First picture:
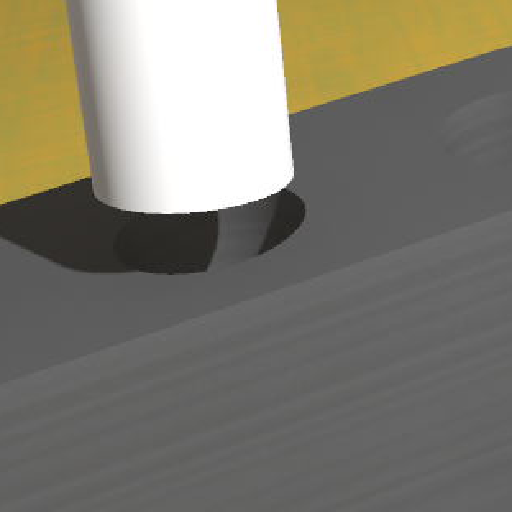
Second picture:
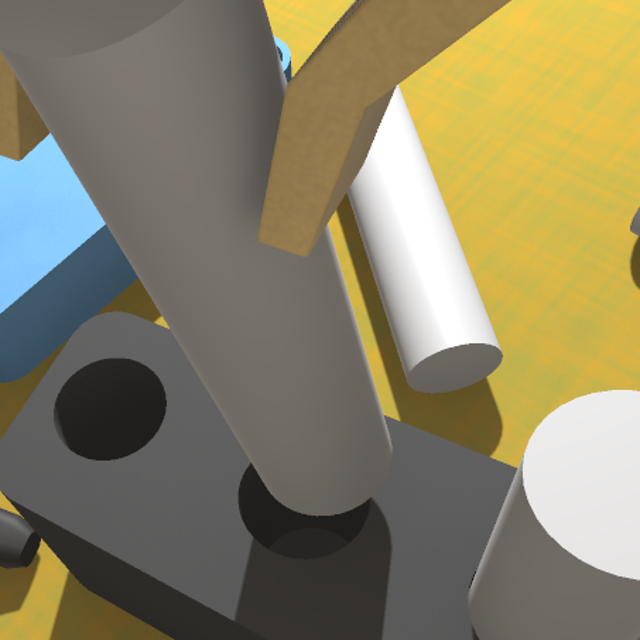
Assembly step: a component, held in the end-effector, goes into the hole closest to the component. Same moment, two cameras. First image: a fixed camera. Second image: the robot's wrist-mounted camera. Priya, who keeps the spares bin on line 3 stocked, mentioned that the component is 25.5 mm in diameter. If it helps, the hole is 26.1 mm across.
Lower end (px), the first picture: [194, 180]
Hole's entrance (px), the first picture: [209, 227]
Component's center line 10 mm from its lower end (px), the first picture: [184, 104]
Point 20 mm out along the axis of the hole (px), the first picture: [173, 87]
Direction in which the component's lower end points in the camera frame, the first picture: [0.04, 0.89, 0.45]
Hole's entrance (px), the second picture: [302, 496]
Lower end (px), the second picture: [323, 454]
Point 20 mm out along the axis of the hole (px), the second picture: [298, 455]
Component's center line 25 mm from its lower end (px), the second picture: [296, 393]
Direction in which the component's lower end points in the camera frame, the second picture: [0.38, 0.46, 0.80]
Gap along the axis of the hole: 9.7 mm
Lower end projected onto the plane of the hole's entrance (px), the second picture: [324, 474]
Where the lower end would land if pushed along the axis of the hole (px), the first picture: [212, 248]

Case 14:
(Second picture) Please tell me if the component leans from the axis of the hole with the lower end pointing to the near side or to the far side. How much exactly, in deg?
1° to the near side

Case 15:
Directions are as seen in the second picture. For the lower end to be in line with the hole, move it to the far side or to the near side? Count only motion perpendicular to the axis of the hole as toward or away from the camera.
Near side

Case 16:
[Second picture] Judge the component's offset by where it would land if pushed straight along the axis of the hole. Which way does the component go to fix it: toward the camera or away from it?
Toward the camera, 4.6 mm.

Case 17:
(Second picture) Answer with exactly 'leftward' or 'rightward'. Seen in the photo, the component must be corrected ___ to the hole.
leftward

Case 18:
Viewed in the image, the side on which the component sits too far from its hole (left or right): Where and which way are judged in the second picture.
Right

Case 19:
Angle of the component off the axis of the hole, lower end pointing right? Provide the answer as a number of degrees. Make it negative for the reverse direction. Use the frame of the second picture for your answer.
9

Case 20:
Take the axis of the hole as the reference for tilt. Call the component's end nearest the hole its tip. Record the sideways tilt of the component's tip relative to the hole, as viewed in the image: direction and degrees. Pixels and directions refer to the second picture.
Right, 9°
